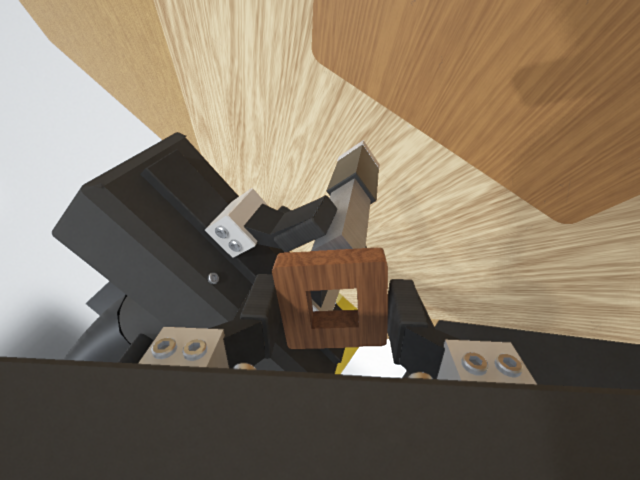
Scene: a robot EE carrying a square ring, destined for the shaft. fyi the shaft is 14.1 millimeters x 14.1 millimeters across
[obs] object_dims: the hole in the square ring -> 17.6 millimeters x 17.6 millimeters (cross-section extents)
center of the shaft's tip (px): (337, 256)
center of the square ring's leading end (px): (333, 292)
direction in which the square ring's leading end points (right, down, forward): [0.06, -0.48, 0.88]
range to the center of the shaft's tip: 11.4 cm
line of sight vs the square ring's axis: 38°
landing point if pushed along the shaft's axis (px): (335, 284)

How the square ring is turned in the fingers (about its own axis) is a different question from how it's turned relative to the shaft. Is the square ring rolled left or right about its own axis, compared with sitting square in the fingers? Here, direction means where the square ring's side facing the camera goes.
left

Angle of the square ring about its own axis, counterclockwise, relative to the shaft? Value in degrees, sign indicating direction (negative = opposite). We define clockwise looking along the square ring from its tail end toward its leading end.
-31

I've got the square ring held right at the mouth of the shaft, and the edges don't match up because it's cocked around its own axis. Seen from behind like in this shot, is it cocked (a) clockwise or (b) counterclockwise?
a

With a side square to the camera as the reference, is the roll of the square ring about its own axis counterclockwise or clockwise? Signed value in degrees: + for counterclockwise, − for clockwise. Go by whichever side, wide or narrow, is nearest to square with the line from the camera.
6

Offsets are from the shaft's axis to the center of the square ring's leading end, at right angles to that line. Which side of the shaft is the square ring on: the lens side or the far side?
the far side

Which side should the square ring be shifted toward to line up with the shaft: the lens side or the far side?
the lens side

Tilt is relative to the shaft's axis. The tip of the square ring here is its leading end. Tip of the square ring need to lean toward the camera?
Yes

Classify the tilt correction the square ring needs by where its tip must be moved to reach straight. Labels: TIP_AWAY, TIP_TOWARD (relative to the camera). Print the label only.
TIP_TOWARD

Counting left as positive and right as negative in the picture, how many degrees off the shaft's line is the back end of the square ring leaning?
-6°

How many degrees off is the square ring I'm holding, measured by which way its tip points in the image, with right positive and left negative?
-6°
